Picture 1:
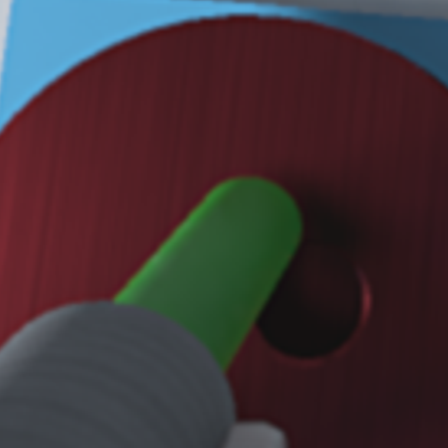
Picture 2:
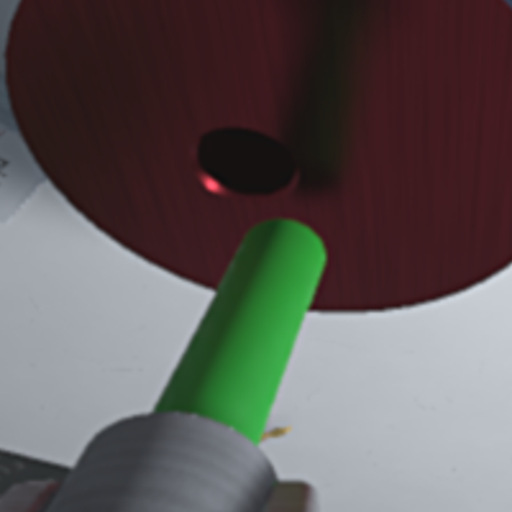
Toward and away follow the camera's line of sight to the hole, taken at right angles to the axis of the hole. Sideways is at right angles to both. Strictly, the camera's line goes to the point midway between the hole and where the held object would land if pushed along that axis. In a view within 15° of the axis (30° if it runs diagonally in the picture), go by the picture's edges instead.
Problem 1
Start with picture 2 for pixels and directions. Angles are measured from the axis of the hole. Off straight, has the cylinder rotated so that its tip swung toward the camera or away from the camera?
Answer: Away from the camera
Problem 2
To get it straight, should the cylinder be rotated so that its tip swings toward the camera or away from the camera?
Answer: Toward the camera
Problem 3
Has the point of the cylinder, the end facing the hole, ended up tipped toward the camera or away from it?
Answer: Away from it
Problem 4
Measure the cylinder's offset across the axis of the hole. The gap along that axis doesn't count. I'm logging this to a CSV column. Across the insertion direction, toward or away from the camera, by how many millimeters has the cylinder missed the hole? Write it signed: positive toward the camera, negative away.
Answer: -10.3
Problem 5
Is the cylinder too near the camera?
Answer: No
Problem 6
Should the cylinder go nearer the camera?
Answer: Yes
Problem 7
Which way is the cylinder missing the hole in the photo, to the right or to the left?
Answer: It's missing it to the right.
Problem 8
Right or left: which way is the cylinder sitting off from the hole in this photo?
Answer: right
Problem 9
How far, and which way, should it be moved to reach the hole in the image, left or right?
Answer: 12.5 mm left
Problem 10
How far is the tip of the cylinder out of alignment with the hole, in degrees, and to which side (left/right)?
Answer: 5 degrees, right
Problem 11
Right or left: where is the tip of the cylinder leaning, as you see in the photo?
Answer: right
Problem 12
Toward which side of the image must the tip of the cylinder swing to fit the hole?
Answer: Left
